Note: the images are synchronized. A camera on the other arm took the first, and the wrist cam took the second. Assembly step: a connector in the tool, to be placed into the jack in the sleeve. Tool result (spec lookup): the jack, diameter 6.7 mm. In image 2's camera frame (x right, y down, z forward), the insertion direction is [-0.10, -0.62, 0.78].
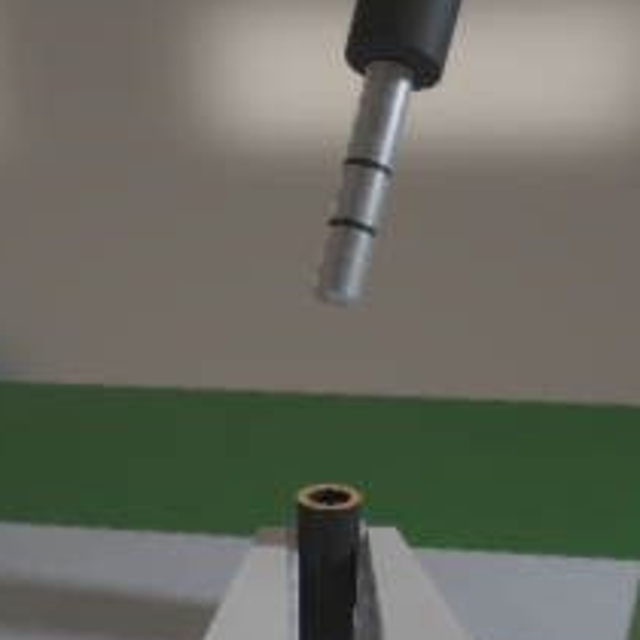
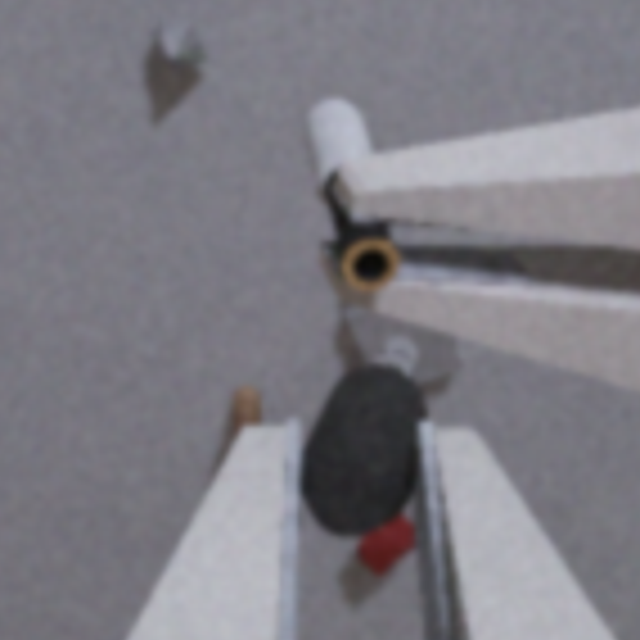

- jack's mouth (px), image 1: [329, 496]
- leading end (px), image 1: [333, 302]
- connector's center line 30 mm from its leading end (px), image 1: [392, 65]
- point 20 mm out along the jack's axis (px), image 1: [332, 362]
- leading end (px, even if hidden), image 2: [396, 354]
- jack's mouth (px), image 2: [371, 265]
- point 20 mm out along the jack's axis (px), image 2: [388, 326]
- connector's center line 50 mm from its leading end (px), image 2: [358, 467]
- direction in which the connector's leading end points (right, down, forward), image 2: [0.14, -0.36, 0.92]
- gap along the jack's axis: 28.0 mm
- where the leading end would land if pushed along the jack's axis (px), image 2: [371, 265]
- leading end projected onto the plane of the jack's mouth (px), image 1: [328, 496]
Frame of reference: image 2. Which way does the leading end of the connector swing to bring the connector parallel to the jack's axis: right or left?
left
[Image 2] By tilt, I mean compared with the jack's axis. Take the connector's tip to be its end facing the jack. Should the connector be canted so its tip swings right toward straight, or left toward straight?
Left
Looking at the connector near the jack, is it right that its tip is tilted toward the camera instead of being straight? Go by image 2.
No
